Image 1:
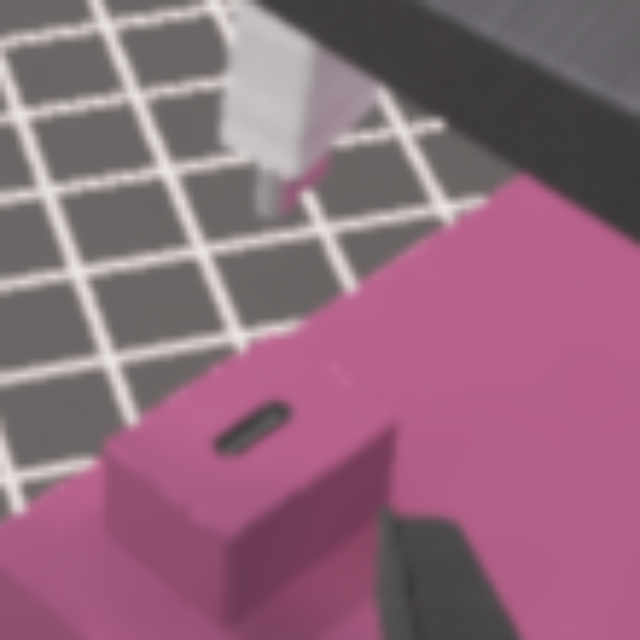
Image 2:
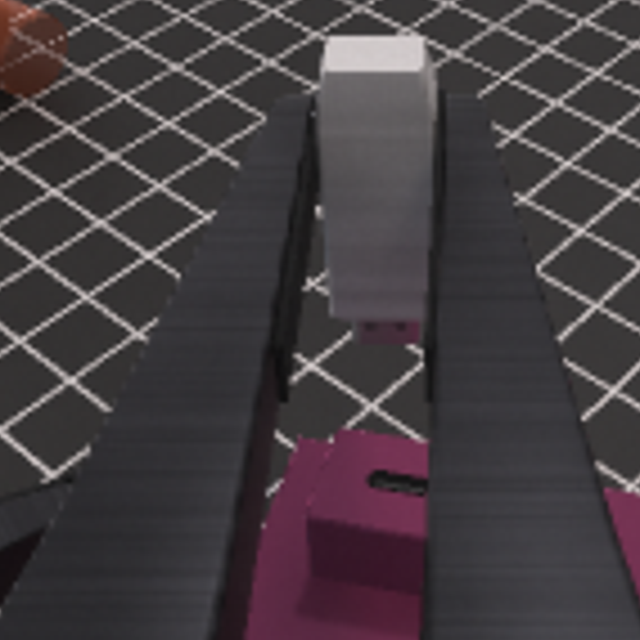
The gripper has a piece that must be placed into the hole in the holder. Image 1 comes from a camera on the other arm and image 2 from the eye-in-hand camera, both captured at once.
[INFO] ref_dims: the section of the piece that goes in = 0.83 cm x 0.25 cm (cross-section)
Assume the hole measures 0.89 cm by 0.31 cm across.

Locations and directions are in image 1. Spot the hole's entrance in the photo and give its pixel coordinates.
(252, 428)
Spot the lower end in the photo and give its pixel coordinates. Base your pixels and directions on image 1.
(290, 190)
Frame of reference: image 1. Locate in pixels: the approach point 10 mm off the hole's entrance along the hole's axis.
(256, 345)
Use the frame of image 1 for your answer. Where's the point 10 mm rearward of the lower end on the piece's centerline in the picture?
(304, 93)
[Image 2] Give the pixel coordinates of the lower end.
(387, 337)
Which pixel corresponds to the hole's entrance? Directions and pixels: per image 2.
(399, 482)
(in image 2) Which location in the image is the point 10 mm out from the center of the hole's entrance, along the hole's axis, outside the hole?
(397, 429)
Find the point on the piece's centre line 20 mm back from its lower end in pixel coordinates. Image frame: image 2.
(381, 217)
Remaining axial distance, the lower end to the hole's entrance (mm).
28.8 mm
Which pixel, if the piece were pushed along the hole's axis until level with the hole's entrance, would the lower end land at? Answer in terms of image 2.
(394, 499)
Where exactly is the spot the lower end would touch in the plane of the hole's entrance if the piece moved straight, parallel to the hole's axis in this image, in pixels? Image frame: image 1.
(276, 444)
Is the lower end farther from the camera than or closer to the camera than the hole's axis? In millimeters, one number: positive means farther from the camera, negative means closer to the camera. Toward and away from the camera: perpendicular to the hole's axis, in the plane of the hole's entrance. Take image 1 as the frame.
-1.8
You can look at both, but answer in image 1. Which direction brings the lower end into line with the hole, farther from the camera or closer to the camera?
farther
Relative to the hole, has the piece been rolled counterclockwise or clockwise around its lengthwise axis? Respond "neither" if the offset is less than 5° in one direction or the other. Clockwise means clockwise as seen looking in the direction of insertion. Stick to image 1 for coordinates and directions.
counterclockwise
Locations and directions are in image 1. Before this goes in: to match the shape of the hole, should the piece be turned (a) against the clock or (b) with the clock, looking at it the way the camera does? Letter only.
b
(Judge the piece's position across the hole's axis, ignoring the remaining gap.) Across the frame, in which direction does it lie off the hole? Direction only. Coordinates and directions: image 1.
right
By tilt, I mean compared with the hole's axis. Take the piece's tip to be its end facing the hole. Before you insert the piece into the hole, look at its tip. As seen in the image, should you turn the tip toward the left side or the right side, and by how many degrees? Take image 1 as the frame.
The right side, 4 degrees
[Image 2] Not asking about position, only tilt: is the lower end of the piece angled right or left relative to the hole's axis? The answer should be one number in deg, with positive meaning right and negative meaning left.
0
